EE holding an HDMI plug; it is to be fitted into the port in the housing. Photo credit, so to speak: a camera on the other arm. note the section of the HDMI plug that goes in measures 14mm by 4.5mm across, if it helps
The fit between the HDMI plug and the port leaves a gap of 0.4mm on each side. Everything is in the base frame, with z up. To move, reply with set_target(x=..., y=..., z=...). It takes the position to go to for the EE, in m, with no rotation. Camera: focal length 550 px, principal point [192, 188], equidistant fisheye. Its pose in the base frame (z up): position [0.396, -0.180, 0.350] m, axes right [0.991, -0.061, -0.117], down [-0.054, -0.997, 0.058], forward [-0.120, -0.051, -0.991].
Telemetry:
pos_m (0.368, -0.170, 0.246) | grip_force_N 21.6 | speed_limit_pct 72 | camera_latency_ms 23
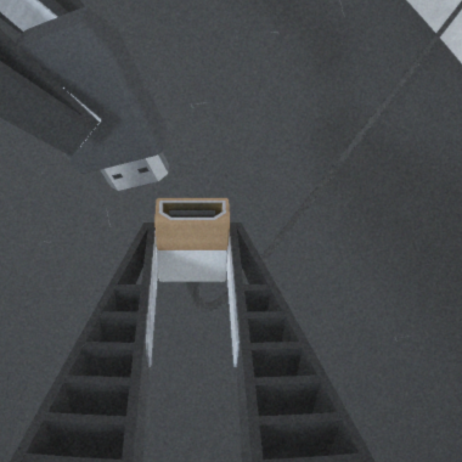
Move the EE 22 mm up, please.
set_target(x=0.368, y=-0.170, z=0.268)
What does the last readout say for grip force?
21.6 N
